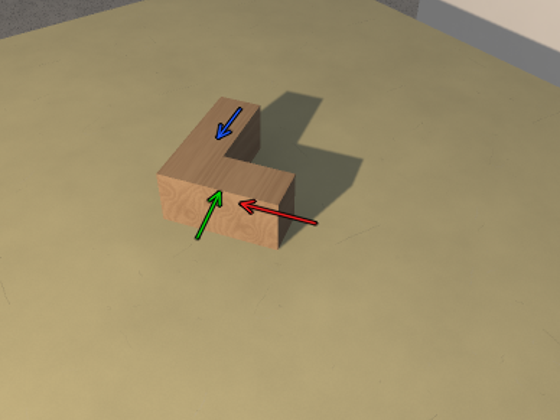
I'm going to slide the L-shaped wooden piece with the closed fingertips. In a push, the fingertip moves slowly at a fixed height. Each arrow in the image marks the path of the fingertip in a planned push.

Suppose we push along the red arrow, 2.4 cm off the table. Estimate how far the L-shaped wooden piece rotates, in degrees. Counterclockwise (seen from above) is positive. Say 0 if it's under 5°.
-20
